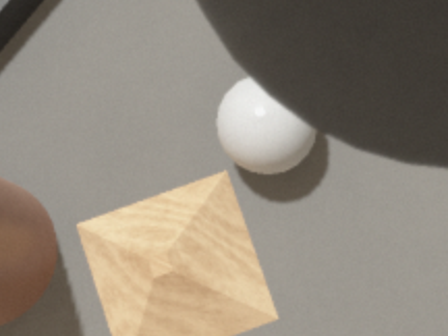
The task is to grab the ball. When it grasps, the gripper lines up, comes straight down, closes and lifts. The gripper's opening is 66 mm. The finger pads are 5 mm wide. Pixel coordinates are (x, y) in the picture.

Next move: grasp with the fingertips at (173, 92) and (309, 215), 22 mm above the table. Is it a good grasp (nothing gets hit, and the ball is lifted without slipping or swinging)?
No.
